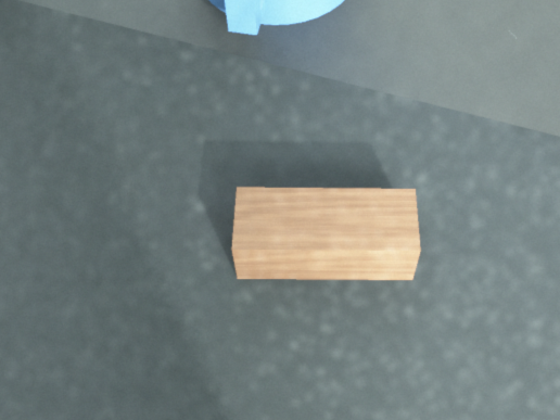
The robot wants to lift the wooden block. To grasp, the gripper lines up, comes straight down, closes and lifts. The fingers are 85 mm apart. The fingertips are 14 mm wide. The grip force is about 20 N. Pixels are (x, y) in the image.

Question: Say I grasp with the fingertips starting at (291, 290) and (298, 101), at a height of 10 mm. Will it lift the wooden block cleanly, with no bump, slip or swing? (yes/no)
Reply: yes
